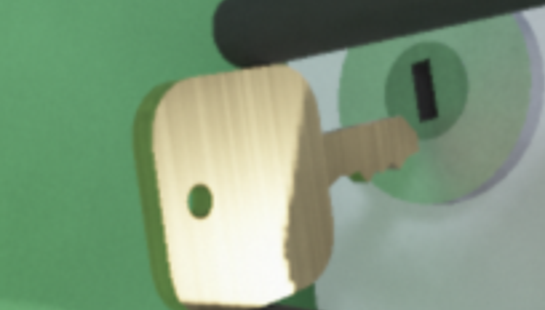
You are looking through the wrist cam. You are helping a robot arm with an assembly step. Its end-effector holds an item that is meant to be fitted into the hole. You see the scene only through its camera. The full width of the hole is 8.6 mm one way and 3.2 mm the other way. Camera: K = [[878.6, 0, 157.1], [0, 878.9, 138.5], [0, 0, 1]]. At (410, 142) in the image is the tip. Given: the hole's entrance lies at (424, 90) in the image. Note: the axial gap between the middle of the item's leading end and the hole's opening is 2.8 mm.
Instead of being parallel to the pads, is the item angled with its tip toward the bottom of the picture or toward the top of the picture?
Up
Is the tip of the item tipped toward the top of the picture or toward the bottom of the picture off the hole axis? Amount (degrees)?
11.7° up
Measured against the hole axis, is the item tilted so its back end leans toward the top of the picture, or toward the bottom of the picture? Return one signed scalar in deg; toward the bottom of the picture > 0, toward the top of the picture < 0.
+11.7
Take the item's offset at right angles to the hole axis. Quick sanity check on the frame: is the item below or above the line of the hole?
Below
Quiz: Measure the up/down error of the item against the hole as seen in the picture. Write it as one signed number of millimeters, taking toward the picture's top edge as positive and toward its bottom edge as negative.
-7.4 mm
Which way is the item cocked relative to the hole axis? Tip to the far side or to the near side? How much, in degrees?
4.3° to the far side
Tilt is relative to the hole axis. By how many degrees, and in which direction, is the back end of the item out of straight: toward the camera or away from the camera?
4.3°, toward the camera
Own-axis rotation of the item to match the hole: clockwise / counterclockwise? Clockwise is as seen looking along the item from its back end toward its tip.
Counterclockwise
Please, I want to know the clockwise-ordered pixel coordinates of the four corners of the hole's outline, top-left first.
(410, 64), (429, 57), (439, 117), (419, 123)
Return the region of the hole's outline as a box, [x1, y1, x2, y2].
[410, 57, 439, 123]
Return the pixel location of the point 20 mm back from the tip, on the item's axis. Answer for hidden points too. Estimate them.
(316, 167)
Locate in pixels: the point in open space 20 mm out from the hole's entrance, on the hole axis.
(326, 76)
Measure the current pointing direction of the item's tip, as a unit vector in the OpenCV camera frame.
[0.76, -0.15, 0.63]
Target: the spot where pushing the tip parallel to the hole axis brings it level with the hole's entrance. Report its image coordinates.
(422, 143)
